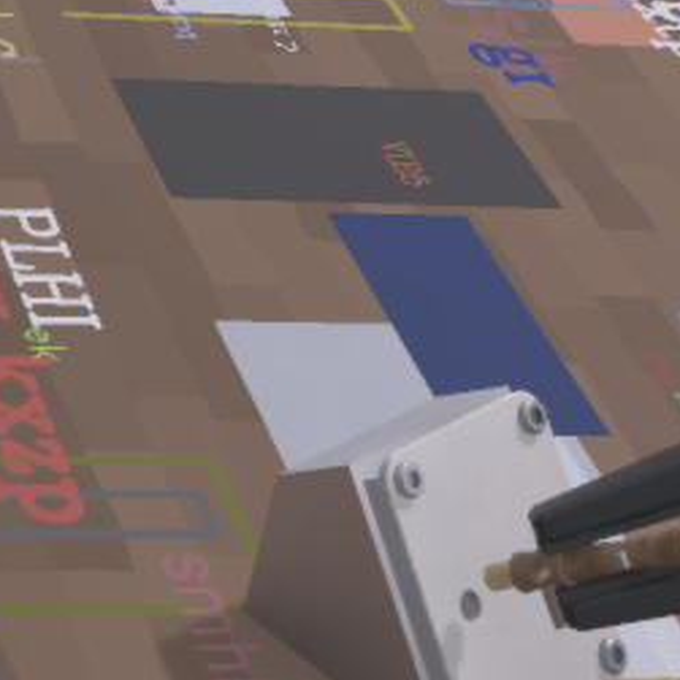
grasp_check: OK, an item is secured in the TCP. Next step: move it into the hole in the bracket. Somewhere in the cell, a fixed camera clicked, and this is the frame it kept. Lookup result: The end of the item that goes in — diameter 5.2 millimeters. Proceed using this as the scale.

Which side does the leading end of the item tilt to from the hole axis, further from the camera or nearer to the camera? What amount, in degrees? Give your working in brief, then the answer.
Leading end at (491, 577)
30 mm back along its center line: (622, 555)
If it were straight, that would be at (618, 566)
The difference has a component of 5.6 px further from the camera
At about 3.57 px/mm, that's 5.6 / 3.57 = 1.6 mm
Its tail end leans asin(1.6 / 30) = 3° that way, so its leading end points nearer to the camera
So: nearer, 3°
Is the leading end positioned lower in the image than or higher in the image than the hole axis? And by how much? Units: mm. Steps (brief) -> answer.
Leading end at (491, 577), hole at (470, 605)
Gap along the axis ≈ 7.1 mm
Pushed straight in, it lands at (463, 580)
Its miss has a component of 26.3 px toward the top of the picture
Scale that way ≈ 5.4 px/mm
Offset = 26.3 / 5.4 = 4.9 mm
So: higher, 4.9 mm
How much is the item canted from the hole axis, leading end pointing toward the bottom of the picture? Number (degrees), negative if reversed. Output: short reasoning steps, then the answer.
Leading end at (491, 577)
30 mm back along its center line: (622, 555)
If it were straight, that would be at (618, 566)
The difference has a component of 10.2 px toward the top of the picture
At about 5.69 px/mm, that's 10.2 / 5.69 = 1.8 mm
Its tail end leans asin(1.8 / 30) = 3° that way, so its leading end points toward the bottom of the picture
So: 3
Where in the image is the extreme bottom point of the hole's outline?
(473, 621)
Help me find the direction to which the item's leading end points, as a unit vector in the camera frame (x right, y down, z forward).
[-0.62, 0.30, 0.73]
